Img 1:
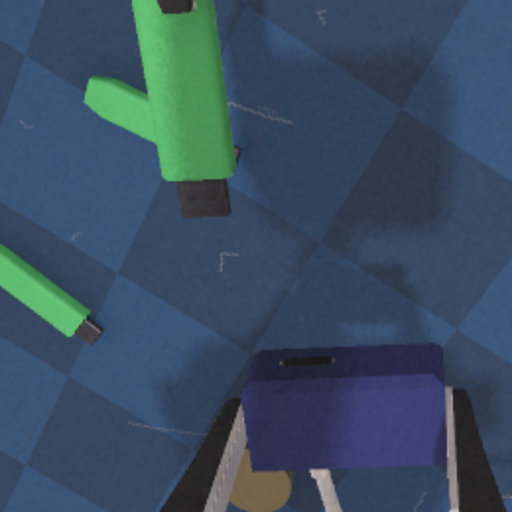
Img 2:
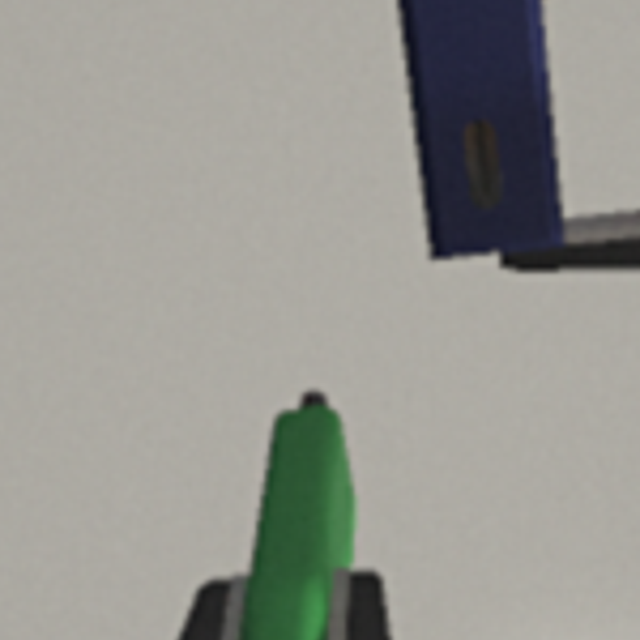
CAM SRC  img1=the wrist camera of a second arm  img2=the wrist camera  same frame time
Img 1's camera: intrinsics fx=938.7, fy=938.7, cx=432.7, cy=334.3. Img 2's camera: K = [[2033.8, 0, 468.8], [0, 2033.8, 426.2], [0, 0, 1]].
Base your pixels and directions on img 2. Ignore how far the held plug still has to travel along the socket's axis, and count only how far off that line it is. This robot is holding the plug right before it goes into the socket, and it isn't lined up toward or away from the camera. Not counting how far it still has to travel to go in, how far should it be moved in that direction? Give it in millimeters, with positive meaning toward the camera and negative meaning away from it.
+19 mm
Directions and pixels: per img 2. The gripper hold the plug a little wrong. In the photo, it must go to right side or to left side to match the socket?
Right side
